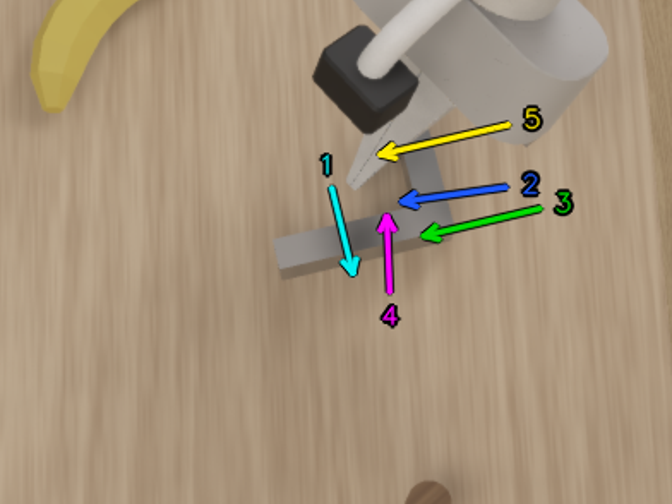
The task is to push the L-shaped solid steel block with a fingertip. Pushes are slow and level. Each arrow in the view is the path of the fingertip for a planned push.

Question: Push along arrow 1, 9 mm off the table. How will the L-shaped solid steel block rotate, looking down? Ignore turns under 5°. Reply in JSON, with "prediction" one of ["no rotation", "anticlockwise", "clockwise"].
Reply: {"prediction": "anticlockwise"}
